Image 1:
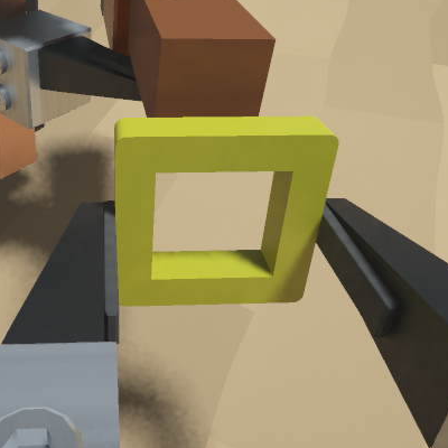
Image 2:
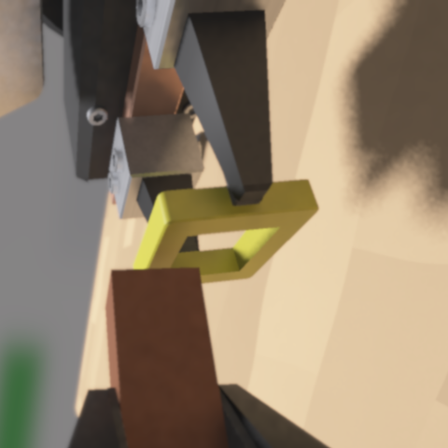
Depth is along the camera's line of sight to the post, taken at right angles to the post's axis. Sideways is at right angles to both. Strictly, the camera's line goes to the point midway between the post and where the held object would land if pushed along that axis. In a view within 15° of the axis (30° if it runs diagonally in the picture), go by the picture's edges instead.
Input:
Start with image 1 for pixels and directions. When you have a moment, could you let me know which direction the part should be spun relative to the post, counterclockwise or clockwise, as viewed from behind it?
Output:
Clockwise
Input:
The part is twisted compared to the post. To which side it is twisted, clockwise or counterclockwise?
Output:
Counterclockwise
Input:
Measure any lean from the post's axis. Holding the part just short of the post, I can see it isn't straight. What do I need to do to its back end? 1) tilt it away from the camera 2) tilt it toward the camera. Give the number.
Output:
1
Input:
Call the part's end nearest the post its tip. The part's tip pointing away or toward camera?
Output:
away
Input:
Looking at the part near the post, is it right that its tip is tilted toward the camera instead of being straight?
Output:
No
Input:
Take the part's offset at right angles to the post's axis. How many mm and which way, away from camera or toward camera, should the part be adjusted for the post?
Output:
11 mm toward the camera.
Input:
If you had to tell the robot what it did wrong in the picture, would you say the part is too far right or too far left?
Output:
I'd say it's too far left.
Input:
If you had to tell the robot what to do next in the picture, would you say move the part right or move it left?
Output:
I'd say move it right.
